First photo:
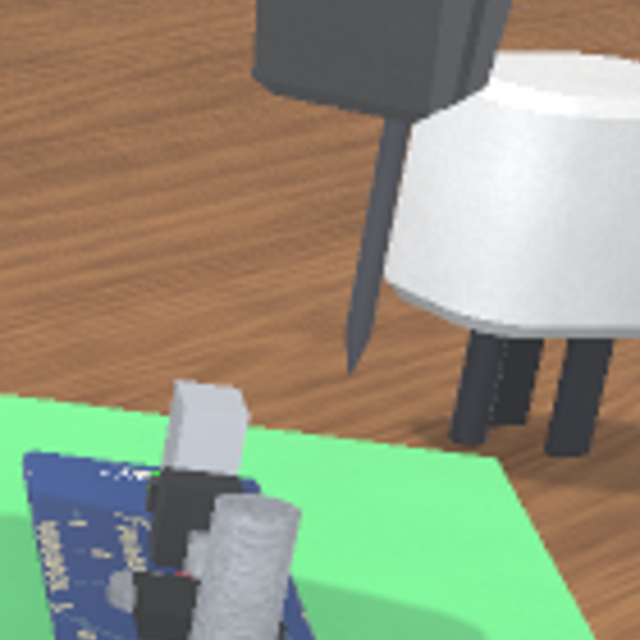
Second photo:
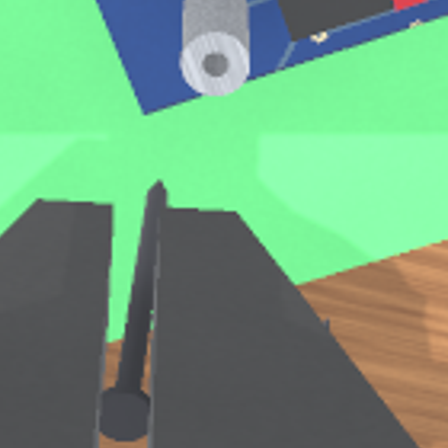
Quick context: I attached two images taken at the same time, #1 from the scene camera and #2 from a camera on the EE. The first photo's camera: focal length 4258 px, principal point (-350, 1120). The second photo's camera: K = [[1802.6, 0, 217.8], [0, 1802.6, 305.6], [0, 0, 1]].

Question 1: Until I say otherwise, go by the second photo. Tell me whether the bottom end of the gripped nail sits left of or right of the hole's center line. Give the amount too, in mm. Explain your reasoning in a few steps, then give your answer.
Tip at (159, 180), hole at (215, 64)
Gap along the axis ≈ 12.3 mm
Pushed straight in, it lands at (163, 120)
Its miss has a component of 50.6 px left
Scale that way ≈ 10.79 px/mm
Offset = 50.6 / 10.79 = 4.7 mm
Final answer: 4.7 mm left
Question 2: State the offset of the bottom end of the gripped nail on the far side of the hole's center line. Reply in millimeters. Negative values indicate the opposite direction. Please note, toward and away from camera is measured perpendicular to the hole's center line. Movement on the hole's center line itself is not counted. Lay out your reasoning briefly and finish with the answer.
The second photo: tip at (159, 180), hole at (215, 64)
The first photo: tip at (350, 373), hole at (258, 506)
Let g be the gap along the axis, d the offset away from the second photo's camera, and s the offset to the right in the second photo
s ≈ -4.7 mm
In the second photo it looks 10.1 mm out along the axis: 0.4 g + 0.92 d + 0.03 s = 10.1
In the first photo it looks 10.3 mm out along the axis: 0.96 g - 0.06 d + 0.26 s = 10.3
Solving: g = 12.4 mm, d = 5.8 mm
Final answer: 5.8
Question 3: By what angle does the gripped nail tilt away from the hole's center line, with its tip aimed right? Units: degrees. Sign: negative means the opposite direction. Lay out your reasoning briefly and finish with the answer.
Tip at (159, 180)
30 mm back along its center line: (131, 367)
If it were straight, that would be at (149, 368)
The difference has a component of 17.9 px left
At about 13.62 px/mm, that's 17.9 / 13.62 = 1.3 mm
Its rear end leans asin(1.3 / 30) = 2° that way, so its tip points right
Final answer: 2
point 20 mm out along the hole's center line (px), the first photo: (310, 238)
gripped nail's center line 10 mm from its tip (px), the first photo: (376, 235)
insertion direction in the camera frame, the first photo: [-0.12, 0.90, 0.42]
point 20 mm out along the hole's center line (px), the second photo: (215, 162)
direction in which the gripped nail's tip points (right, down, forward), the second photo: [0.04, -0.52, 0.86]
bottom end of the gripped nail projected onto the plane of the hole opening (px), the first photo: (317, 538)
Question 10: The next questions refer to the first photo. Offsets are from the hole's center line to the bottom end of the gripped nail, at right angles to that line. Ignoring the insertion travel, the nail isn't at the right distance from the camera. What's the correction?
Move it farther from the camera.
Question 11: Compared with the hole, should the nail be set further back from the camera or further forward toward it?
Further back
